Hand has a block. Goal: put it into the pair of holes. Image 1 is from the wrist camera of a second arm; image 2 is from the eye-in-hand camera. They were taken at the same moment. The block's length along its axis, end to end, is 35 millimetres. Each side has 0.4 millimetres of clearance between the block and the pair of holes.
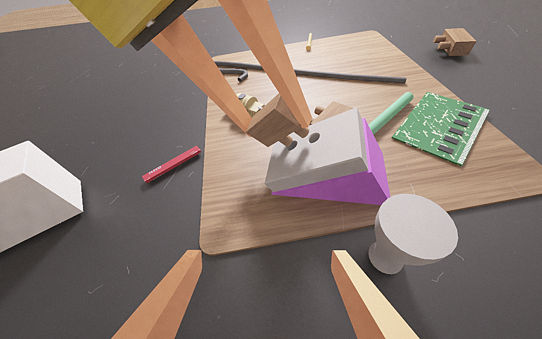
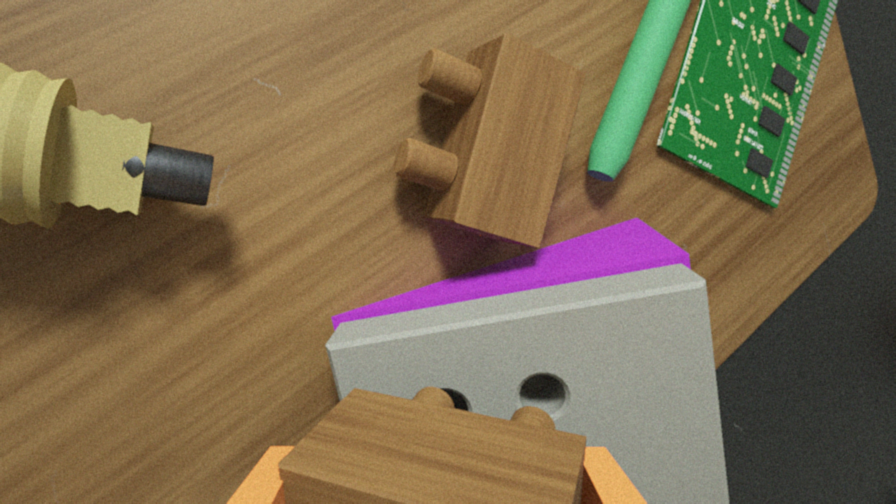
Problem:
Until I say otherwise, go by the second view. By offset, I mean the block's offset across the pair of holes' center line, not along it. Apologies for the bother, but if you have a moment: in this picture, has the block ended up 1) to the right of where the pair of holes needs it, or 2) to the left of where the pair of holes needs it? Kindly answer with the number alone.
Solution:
2

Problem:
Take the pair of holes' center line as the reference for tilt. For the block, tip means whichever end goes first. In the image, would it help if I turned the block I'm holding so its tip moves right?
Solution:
No

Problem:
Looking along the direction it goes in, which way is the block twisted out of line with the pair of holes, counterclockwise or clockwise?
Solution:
It's twisted 12° clockwise out of line.

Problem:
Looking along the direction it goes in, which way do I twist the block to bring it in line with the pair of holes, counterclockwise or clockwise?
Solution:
Twist it 12° counterclockwise.

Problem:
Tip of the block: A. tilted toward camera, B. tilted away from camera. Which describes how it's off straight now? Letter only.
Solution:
A

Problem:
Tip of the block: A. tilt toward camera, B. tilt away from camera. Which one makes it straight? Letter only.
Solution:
B

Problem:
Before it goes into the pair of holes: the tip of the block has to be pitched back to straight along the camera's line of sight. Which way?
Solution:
Away from the lens
